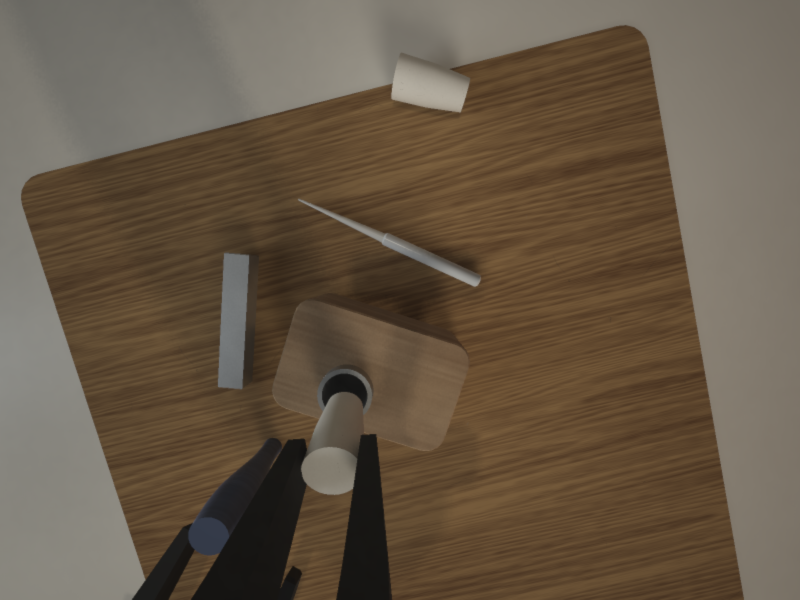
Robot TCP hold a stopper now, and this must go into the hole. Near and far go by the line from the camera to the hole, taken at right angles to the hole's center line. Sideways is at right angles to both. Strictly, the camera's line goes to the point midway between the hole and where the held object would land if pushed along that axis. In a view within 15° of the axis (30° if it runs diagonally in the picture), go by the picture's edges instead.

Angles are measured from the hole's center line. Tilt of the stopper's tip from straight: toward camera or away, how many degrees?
Toward, 13°
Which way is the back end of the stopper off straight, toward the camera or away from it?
Away from the camera, by 13°.
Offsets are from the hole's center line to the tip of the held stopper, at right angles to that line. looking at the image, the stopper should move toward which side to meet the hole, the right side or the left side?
the left side
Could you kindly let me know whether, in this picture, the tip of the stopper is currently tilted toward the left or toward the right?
The tip is tilted toward the left.
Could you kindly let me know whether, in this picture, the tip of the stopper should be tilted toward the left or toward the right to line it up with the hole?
The tip should be tilted toward the right.
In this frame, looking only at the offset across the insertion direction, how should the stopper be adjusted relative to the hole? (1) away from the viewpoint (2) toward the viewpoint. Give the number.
2
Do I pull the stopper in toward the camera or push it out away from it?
Pull it in toward the camera, 4.2 mm.
